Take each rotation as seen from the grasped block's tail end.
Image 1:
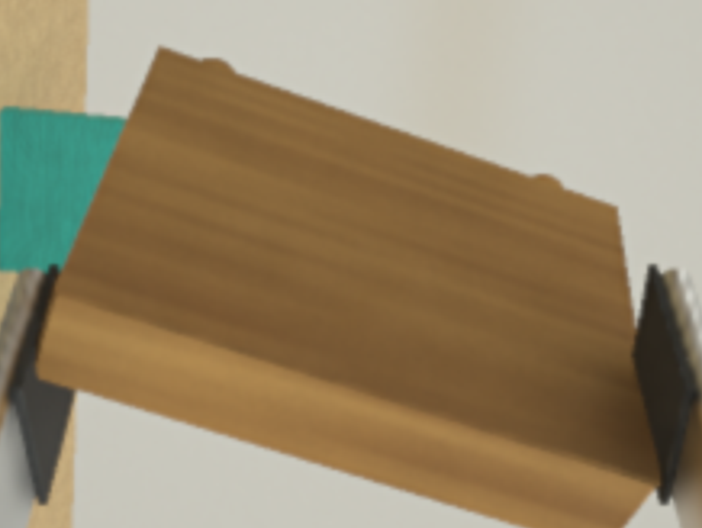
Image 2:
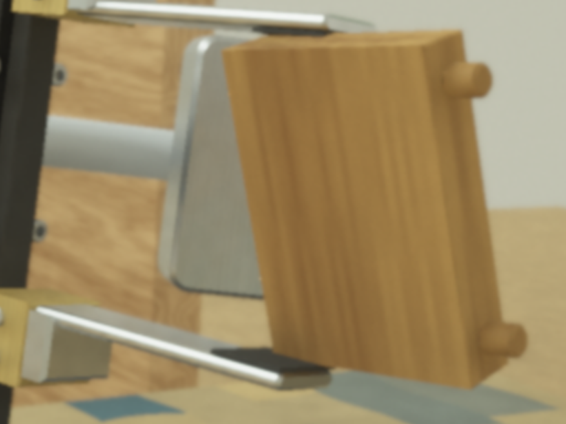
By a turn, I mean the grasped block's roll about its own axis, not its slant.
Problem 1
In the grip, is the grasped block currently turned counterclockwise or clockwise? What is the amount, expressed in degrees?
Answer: 20° clockwise
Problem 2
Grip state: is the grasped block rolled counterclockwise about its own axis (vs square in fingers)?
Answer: No
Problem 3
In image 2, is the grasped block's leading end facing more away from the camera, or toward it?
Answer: Toward
